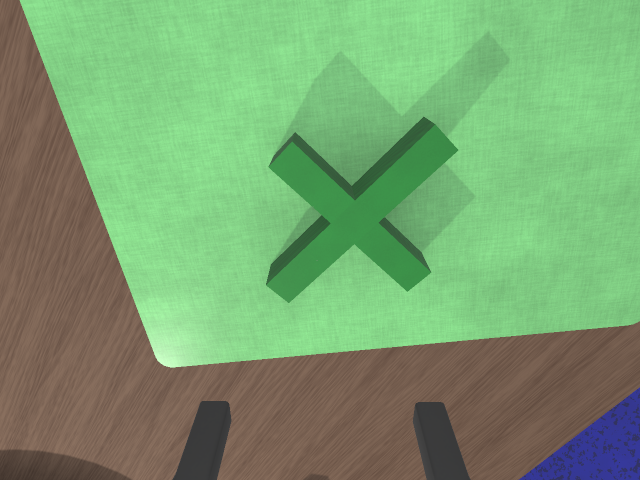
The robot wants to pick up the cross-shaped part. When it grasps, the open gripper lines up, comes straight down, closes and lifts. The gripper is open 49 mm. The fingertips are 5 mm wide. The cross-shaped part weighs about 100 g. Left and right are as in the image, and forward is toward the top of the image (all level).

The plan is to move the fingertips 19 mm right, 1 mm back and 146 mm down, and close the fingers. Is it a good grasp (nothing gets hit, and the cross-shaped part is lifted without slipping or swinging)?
Yes.

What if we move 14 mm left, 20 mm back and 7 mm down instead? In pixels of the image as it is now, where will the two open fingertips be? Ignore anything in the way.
(196, 440) and (356, 441)

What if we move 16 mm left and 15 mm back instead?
(180, 449) and (352, 450)

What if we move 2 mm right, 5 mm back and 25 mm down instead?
(254, 362) and (403, 363)

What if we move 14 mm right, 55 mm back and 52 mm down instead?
(297, 405) and (408, 405)

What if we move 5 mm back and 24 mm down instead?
(247, 362) and (396, 363)

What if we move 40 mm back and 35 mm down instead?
(258, 412) and (385, 413)

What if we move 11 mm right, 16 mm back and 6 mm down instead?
(277, 431) and (441, 432)

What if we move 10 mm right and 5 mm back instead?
(270, 425) and (449, 426)
